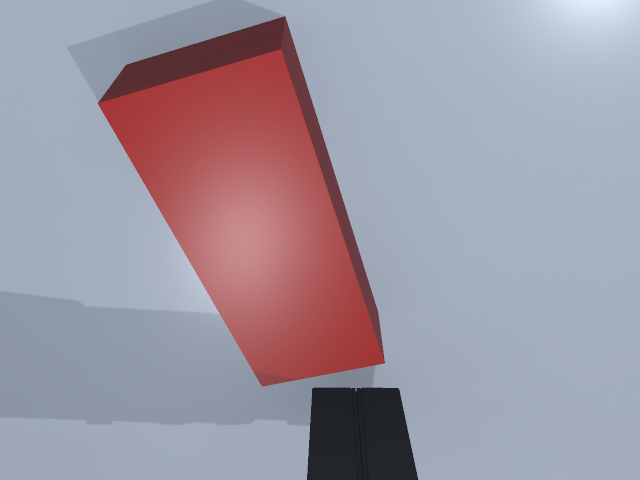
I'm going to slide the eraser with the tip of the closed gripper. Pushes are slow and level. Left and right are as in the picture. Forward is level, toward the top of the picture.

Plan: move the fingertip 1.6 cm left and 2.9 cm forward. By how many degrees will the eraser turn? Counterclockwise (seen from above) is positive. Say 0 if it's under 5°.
-18

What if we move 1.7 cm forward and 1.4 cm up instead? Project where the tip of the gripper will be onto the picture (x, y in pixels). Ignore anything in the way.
(360, 436)

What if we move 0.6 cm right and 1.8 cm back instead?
(375, 467)
